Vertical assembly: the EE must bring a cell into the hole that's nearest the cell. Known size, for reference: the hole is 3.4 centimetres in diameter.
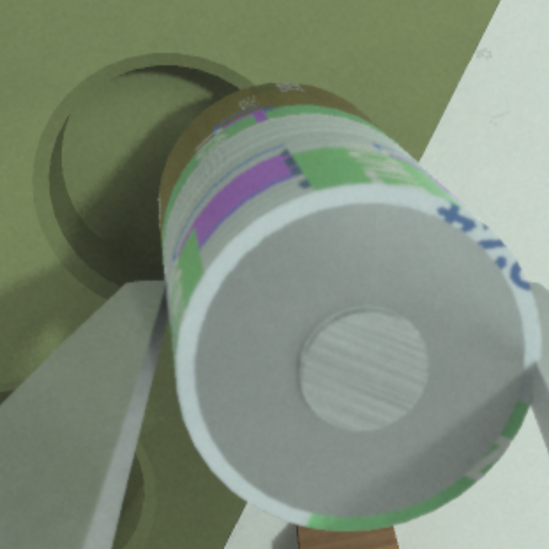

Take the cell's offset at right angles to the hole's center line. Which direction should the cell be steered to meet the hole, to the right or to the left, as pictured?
It should be steered to the left.
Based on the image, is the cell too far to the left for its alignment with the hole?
No
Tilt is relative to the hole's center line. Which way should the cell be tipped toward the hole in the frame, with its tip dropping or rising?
rising
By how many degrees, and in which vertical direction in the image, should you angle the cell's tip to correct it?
2° up
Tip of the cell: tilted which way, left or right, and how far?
4° to the left
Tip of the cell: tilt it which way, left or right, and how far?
4° to the right
